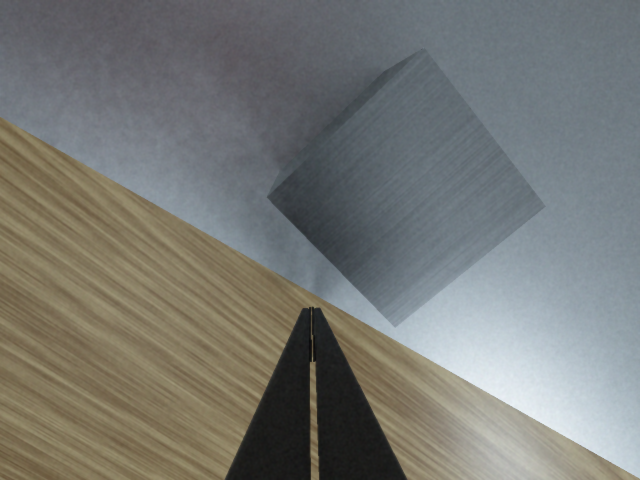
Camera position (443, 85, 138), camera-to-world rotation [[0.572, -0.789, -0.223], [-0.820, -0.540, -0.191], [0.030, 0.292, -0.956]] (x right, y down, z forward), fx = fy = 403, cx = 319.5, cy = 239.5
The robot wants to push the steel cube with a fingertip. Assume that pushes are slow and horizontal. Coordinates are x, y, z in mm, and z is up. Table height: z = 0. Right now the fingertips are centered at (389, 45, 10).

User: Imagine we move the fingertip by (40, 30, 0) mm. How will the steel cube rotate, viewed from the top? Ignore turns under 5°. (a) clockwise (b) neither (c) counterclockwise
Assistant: a

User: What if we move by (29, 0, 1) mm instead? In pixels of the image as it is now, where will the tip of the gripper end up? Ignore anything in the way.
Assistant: (361, 254)

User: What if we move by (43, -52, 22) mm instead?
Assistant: (537, 332)

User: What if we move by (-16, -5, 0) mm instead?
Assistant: (297, 357)

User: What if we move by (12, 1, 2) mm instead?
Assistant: (330, 292)
